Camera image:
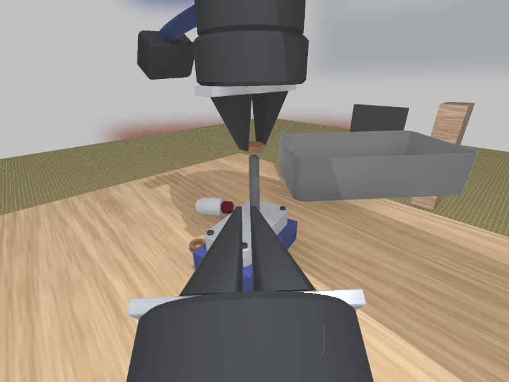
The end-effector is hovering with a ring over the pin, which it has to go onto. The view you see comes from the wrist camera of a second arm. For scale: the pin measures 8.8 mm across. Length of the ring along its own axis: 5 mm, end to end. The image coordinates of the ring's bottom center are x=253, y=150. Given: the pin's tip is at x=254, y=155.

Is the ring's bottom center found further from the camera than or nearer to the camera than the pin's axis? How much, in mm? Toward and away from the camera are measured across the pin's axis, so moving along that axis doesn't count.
Can't tell exactly from this view: probably between 5.0 mm nearer and 8.0 mm further. A closer look or another angle would help.
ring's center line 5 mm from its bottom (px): x=253, y=144
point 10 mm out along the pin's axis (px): x=253, y=143
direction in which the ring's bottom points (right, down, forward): [0.01, 0.90, 0.44]
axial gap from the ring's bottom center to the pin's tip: 4.4 mm
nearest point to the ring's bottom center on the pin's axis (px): x=253, y=150
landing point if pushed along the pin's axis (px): x=253, y=155
